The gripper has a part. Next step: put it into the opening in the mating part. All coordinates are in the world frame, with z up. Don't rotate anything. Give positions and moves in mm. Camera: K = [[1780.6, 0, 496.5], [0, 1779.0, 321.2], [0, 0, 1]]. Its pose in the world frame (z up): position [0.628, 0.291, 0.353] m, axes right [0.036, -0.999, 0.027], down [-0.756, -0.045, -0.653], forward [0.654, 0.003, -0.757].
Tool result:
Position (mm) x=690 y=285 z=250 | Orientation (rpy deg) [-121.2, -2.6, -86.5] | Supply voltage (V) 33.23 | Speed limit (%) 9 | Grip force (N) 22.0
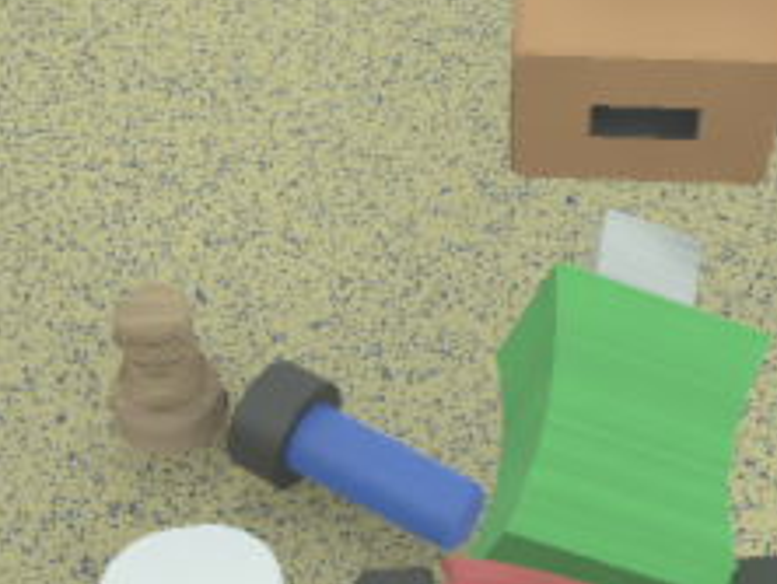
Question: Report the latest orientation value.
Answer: [-121.2, -2.6, -86.5]
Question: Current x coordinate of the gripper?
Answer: 690 mm
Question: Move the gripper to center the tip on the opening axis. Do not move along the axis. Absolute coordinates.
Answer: x=690 y=285 z=249
